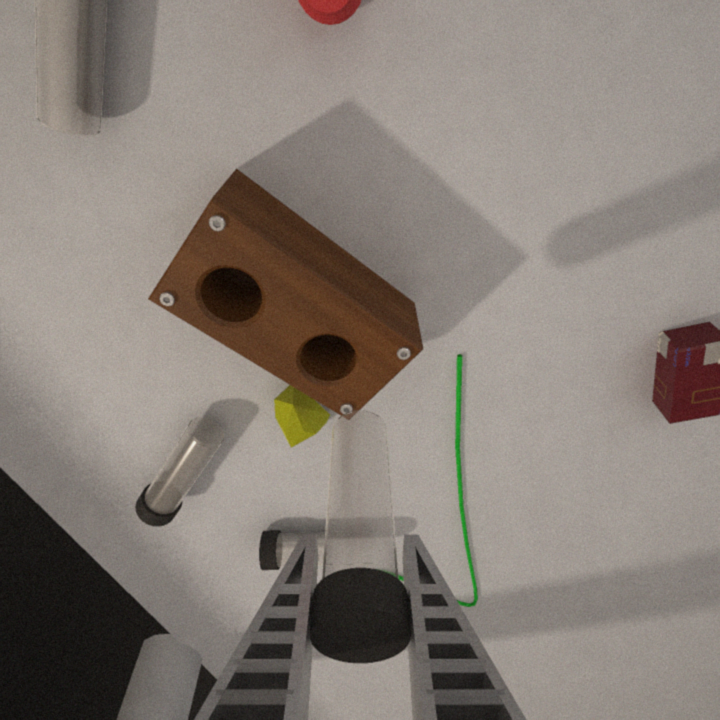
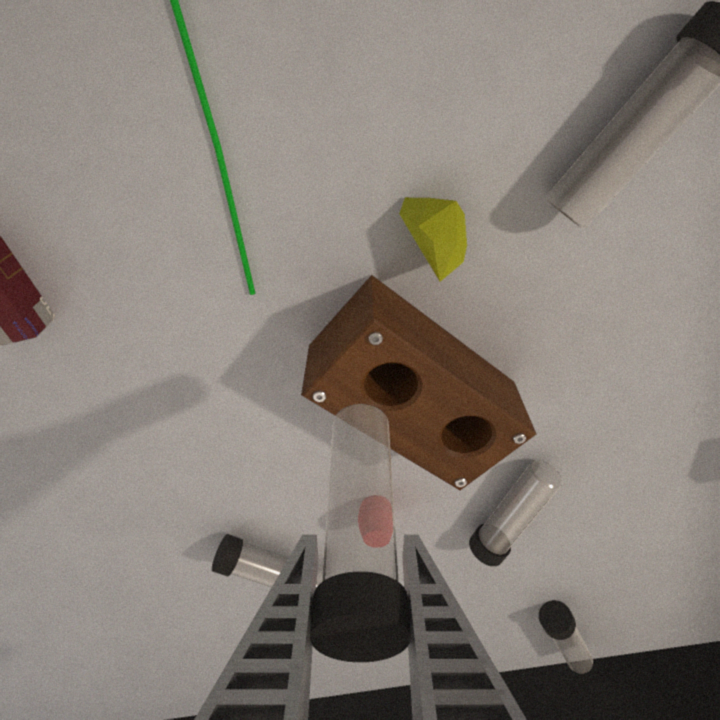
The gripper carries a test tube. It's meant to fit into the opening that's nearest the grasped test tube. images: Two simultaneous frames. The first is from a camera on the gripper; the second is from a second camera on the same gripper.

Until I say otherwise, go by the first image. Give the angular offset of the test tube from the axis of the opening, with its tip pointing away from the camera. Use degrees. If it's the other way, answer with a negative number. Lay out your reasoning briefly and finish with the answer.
If it were straight, the test tube would be seen about 42° from end-on
It's seen about 41° from end-on
Its rear end leans 42 - 41 = 1° toward the camera, so its tip points away from the camera
So: +1
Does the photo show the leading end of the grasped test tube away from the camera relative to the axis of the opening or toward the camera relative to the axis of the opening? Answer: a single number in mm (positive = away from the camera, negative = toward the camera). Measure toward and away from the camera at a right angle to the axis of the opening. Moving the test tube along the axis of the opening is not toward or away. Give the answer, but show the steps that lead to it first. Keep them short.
The first image: tip at (359, 430), opening at (328, 360)
The second image: tip at (360, 423), opening at (391, 387)
Let g be the gap along the axis, d the offset away from the first image's camera, and s the offset to the right in the first image
s ≈ 12.6 mm
In the first image it looks 22.7 mm out along the axis: 0.57 g + 0.82 d - 0.05 s = 22.7
In the second image it looks 11.3 mm out along the axis: 0.61 g - 0.78 d - 0.12 s = 11.3
Solving: g = 30.4 mm, d = 7.3 mm
So: +7.3
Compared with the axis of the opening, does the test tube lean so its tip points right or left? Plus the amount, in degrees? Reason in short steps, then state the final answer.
Tip at (359, 430)
50 mm back along its center line: (360, 557)
If it were straight, that would be at (359, 560)
The difference has a component of 0.1 px right
At about 3.84 px/mm, that's 0.1 / 3.84 = 0.0 mm
Its rear end leans asin(0.0 / 50) = 0° that way
So: 0 degrees
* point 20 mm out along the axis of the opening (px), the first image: (325, 392)
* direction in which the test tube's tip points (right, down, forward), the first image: [0.00, -0.54, 0.84]
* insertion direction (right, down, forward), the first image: [0.00, -0.56, 0.83]
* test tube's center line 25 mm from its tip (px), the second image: (360, 480)
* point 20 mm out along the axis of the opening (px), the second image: (394, 420)
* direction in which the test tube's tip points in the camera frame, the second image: [0.00, -0.58, 0.81]
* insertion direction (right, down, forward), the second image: [0.00, -0.56, 0.83]
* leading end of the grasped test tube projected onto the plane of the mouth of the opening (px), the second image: (360, 371)
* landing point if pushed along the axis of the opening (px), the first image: (359, 377)
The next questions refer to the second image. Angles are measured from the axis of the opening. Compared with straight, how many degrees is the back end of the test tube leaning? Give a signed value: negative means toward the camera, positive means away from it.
+2°
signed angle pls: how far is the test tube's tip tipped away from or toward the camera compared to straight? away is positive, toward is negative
-2°
